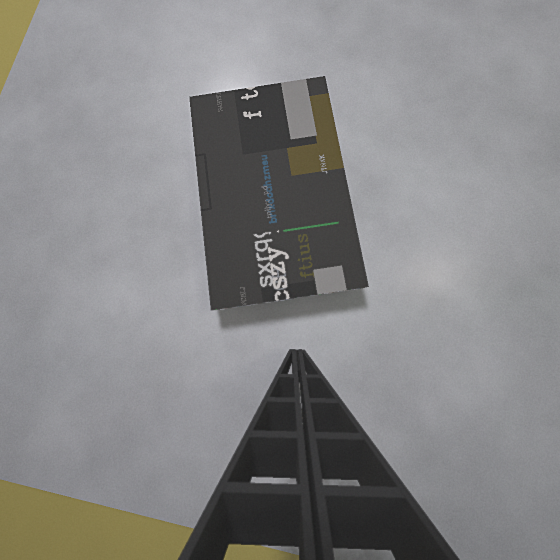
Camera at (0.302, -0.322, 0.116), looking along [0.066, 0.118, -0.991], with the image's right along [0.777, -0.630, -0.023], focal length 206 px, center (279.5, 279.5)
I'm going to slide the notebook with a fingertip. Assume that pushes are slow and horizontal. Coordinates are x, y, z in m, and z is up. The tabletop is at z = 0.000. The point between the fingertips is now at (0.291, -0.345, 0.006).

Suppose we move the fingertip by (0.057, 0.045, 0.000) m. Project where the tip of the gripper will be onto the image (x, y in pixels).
(324, 223)

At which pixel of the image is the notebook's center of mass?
(272, 190)

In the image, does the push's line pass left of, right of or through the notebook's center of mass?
Right of it

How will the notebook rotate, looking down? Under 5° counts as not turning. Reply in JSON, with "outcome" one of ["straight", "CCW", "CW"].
{"outcome": "CCW"}
